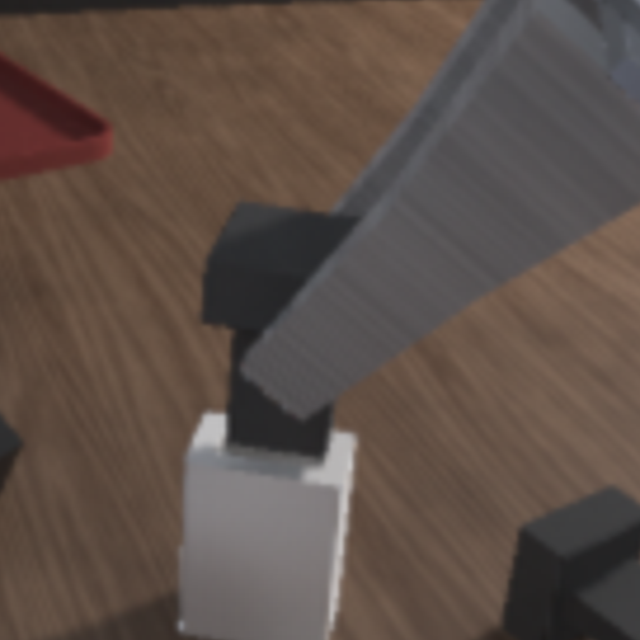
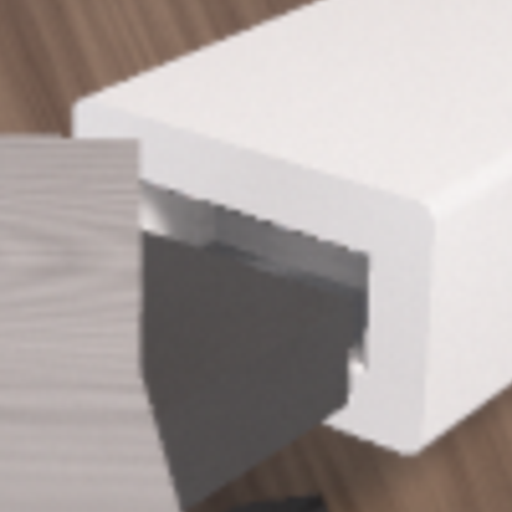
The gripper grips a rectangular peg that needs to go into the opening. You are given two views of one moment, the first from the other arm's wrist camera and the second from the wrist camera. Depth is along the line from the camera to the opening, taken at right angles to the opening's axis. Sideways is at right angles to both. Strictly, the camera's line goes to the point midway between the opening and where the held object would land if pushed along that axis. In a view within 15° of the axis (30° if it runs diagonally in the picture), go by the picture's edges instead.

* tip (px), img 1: x=278, y=441
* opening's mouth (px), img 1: x=271, y=448
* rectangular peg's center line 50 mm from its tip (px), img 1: x=296, y=246
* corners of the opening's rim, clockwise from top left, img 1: x=225, y=429, x=326, y=445, x=319, y=467, x=216, y=451
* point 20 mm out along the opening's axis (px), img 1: x=277, y=376
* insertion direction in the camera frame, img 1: [-0.07, 0.92, 0.38]
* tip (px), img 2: x=232, y=311
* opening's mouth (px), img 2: x=242, y=272
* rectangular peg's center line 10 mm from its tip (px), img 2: x=155, y=353
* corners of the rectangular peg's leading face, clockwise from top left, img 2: x=121, y=221, x=354, y=300, x=348, y=404, x=121, y=320
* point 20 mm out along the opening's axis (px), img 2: x=83, y=360
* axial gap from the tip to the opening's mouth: 0.0035 m
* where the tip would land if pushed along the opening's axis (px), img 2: x=257, y=296
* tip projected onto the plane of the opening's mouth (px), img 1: x=277, y=453

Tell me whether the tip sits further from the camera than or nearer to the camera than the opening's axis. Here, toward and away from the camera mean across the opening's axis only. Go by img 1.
nearer

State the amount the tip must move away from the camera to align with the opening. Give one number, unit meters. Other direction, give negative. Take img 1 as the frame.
0.0020

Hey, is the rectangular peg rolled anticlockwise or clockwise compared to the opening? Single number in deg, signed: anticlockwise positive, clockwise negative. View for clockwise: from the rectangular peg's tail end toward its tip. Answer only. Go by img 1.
0

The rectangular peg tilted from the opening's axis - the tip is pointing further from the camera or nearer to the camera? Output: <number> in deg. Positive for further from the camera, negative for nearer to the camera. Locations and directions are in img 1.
-1
